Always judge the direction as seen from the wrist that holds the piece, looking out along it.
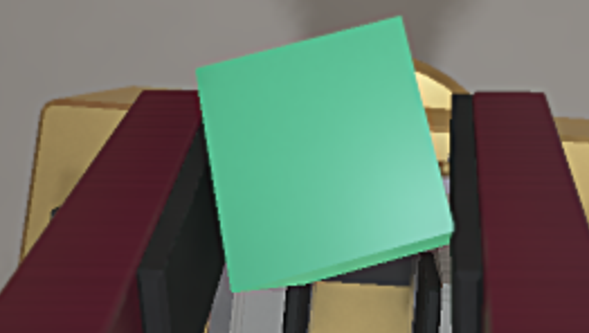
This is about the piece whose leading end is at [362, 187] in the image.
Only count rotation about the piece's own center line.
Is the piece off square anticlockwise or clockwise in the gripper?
Anticlockwise
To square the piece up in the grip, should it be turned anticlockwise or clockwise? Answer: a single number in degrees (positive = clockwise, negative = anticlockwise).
15
